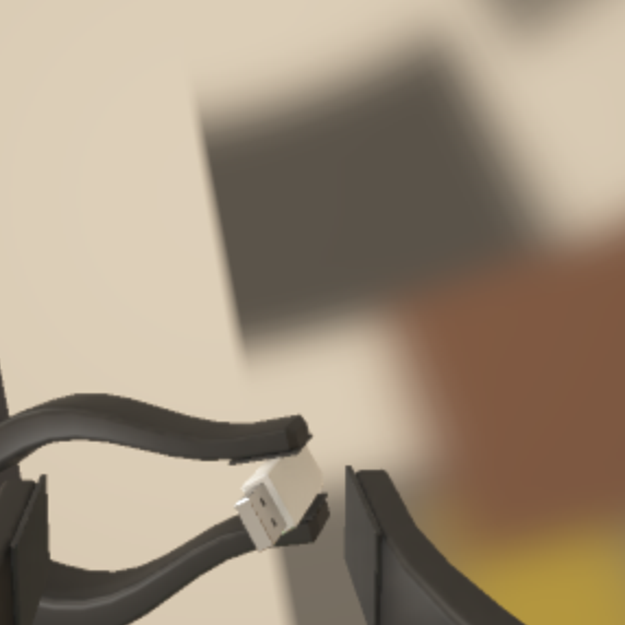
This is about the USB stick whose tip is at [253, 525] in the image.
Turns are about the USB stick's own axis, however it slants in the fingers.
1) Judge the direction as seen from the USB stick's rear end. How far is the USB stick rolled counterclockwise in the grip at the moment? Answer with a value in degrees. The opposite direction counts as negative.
-18
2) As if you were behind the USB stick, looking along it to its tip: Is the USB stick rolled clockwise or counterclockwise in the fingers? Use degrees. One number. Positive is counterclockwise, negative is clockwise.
-18
